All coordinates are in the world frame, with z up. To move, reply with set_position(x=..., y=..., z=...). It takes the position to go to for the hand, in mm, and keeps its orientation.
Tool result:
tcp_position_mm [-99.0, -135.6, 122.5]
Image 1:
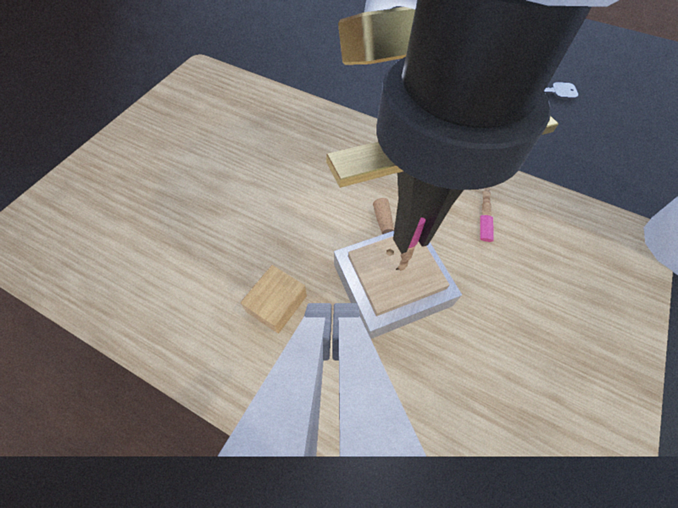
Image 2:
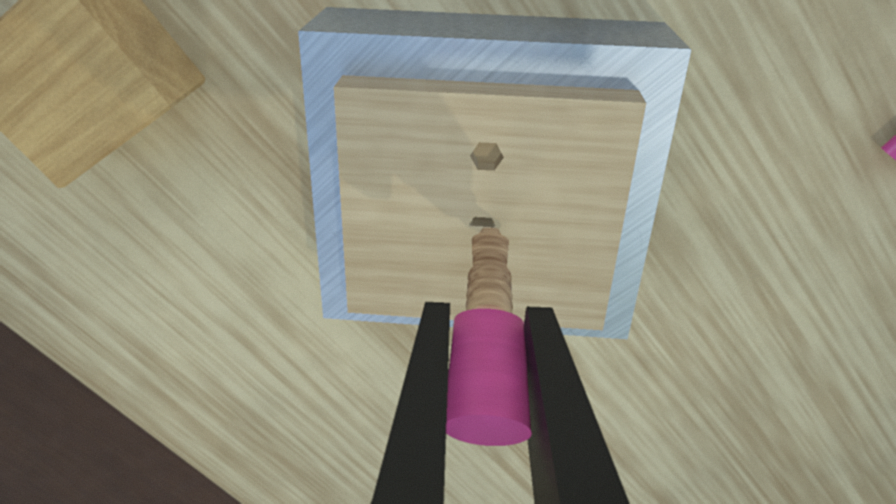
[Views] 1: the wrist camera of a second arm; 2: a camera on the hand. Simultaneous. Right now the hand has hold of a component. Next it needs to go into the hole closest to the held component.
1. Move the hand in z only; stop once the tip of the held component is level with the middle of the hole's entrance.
set_position(x=-99.0, y=-135.6, z=122.2)

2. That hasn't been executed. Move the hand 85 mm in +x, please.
set_position(x=-14.0, y=-135.6, z=122.5)
